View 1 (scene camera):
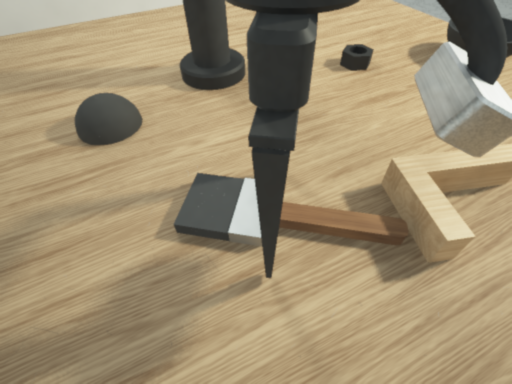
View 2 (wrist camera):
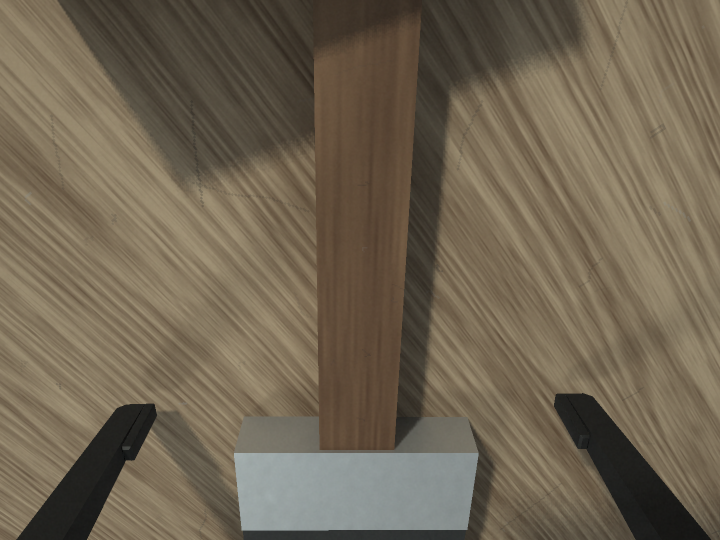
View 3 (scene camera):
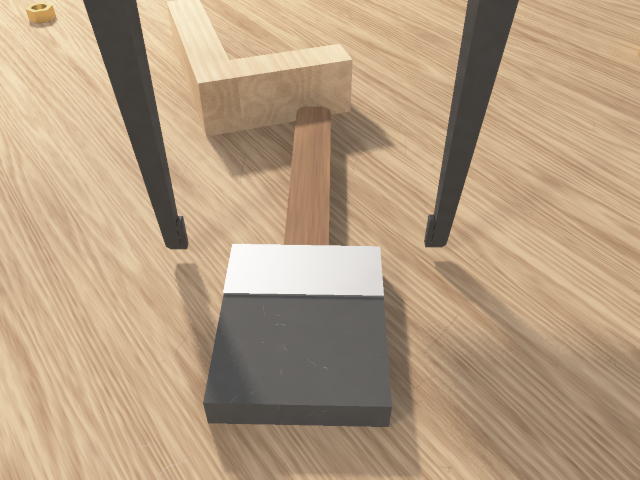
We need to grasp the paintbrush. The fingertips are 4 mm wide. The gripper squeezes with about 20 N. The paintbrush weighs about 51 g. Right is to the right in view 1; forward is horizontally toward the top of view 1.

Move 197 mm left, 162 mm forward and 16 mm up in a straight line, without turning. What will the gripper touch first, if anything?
The paintbrush
